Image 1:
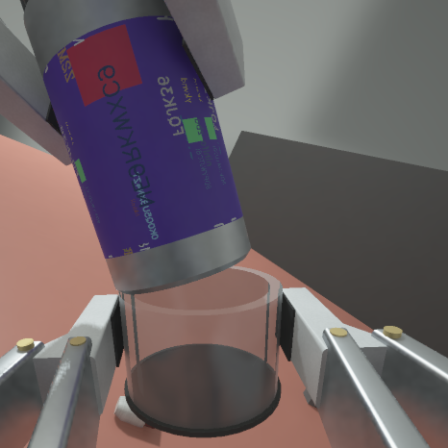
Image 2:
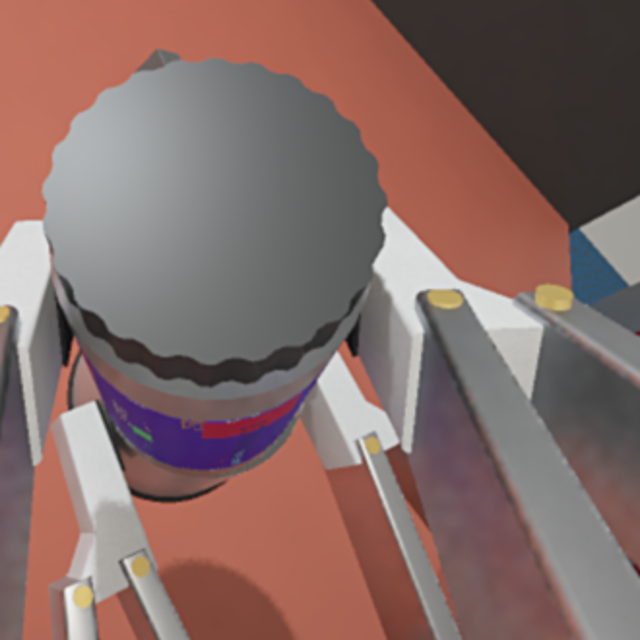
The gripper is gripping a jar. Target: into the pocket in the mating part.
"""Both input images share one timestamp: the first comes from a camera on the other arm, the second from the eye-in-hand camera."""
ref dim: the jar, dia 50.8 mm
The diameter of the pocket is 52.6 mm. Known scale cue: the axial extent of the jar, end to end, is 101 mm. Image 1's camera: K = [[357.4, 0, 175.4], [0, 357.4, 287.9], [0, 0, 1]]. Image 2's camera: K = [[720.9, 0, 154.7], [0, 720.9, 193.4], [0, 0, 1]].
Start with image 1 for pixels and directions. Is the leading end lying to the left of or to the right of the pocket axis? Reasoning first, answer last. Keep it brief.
Leading end at (183, 271), pocket at (199, 284)
Gap along the axis ≈ 6.6 mm
Pushed straight in, it lands at (184, 288)
Its miss has a component of 15.2 px left
Scale that way ≈ 2.66 px/mm
Offset = 15.2 / 2.66 = 5.7 mm
So: left

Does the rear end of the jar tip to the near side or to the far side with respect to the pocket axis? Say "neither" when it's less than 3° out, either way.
far side

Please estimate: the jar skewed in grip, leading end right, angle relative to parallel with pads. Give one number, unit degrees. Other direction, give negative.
0

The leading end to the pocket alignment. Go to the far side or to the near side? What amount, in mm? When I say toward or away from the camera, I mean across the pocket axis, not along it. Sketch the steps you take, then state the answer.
Image 1: leading end at (183, 271), pocket at (199, 284)
Image 2: leading end at (198, 375), pocket at (203, 359)
Let g be the gap along the axis, d the offset away from image 1's camera, and s the offset to the right in image 1
s ≈ -5.7 mm
In image 1 it looks 5.0 mm out along the axis: 0.95 g + 0.31 d + 0.01 s = 5.0
In image 2 it looks 2.0 mm across the axis (down is positive): -0.94 d + 0.35 s = 2.0
Solving: g = 6.7 mm, d = -4.2 mm
So: far side, 4.2 mm
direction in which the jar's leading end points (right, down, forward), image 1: [0.29, 0.94, 0.20]
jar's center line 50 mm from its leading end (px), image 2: (203, 312)
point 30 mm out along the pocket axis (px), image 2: (239, 325)
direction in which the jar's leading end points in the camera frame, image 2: [0.03, 0.47, 0.88]
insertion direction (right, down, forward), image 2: [-0.23, 0.47, 0.85]
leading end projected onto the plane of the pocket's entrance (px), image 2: (191, 381)

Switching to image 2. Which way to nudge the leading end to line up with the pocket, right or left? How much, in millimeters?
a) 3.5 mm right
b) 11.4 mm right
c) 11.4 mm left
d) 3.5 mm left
a

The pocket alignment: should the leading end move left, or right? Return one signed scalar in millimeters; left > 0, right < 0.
-3.5
